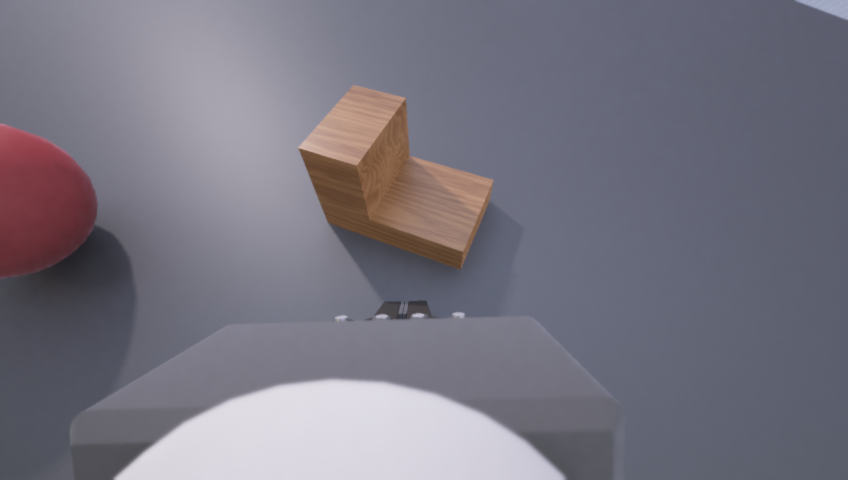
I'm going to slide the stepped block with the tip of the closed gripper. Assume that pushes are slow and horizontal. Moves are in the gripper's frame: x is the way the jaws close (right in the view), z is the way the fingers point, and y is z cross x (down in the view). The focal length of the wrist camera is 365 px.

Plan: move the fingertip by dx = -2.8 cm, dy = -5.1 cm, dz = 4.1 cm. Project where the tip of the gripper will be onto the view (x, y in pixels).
(357, 205)

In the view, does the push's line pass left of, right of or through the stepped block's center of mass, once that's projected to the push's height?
Left of it

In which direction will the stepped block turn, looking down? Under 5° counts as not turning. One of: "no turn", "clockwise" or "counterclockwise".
clockwise

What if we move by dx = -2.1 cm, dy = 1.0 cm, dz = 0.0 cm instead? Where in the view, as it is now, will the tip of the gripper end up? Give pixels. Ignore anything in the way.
(361, 334)
